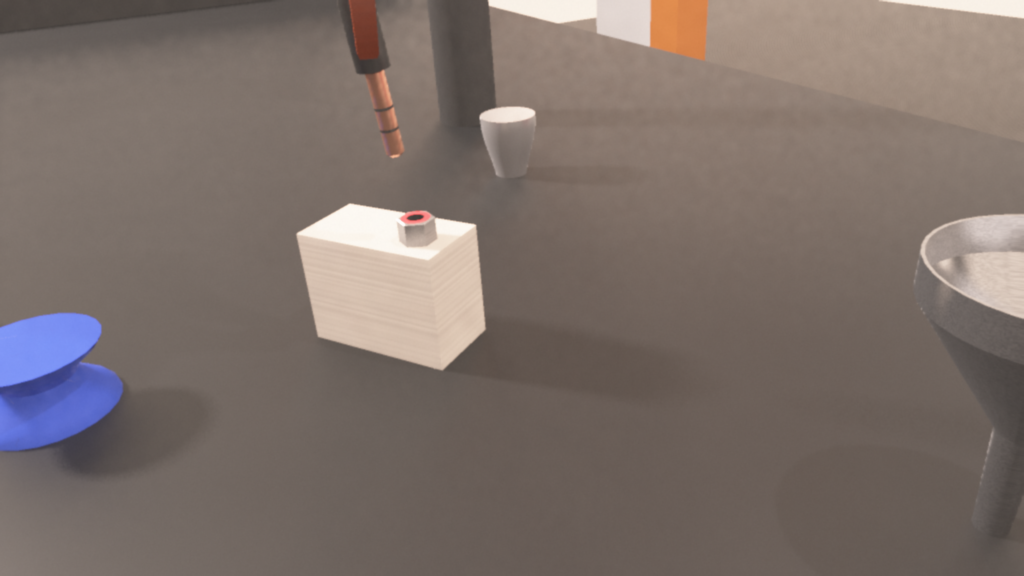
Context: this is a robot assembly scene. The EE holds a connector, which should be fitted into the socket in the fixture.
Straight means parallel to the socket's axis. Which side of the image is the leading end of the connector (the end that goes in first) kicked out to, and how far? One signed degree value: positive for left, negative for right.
-7°
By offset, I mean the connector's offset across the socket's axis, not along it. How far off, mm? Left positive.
3.8 mm
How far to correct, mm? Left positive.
-3.8 mm
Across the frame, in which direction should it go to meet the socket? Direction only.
right
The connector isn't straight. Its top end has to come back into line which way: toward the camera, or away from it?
away
